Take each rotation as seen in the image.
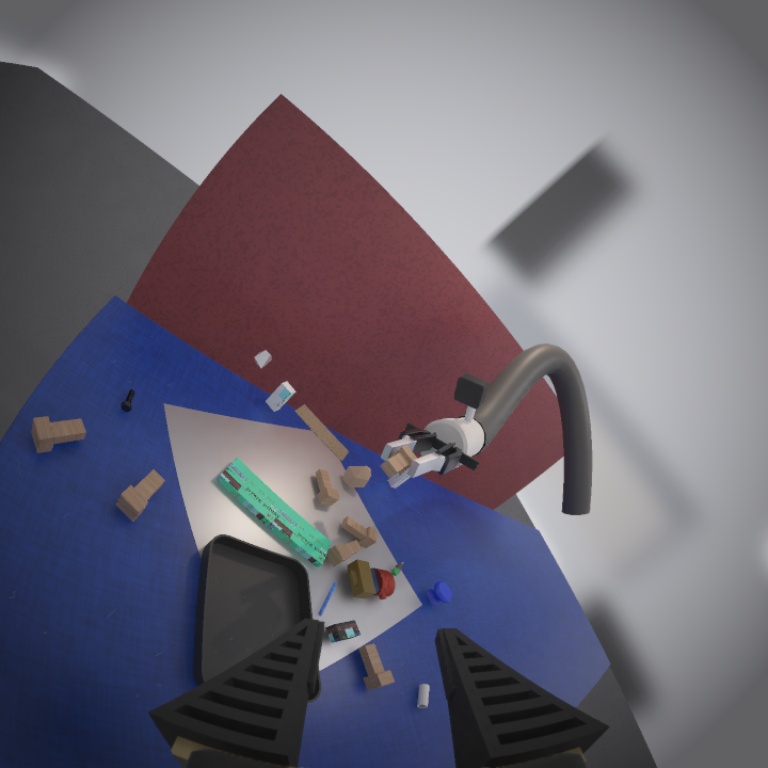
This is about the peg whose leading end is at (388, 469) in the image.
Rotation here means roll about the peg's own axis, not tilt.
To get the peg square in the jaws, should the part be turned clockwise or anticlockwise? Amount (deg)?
Anticlockwise, 25.3°
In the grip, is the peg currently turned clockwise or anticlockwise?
Clockwise
